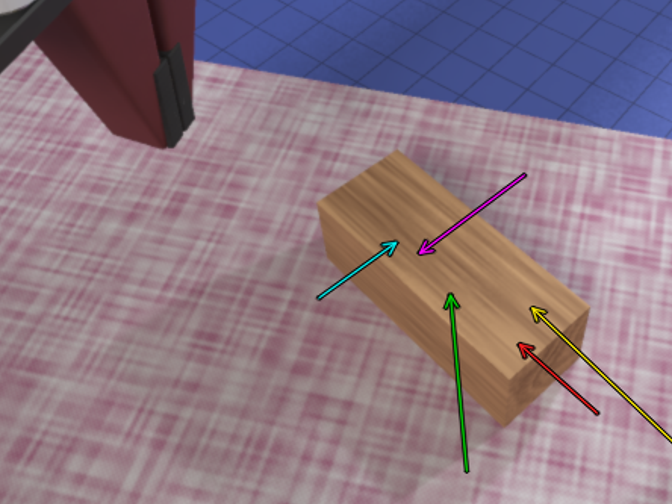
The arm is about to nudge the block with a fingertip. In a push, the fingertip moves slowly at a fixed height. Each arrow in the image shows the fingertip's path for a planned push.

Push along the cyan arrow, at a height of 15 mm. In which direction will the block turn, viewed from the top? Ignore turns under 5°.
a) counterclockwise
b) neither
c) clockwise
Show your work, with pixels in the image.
The push goes from [318, 298] to [395, 242].
In the image, it goes mostly right.
The center of mass is at [447, 280].
The push's line passes above the center of mass.
Pushing right, above the center of mass, turns it clockwise.
Answer: c
